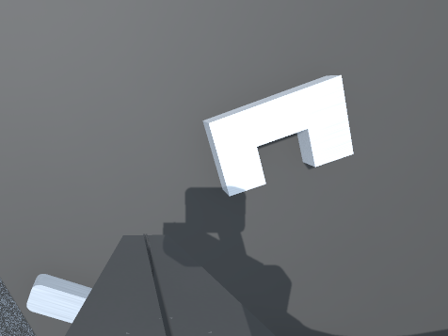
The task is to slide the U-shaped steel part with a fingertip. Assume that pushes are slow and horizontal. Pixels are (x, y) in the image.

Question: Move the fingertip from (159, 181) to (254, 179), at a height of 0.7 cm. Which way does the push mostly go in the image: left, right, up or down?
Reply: right

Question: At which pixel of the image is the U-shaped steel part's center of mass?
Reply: (275, 132)

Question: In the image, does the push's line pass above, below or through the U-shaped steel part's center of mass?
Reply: Below it

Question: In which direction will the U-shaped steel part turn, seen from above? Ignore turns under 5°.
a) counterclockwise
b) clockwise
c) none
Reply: a
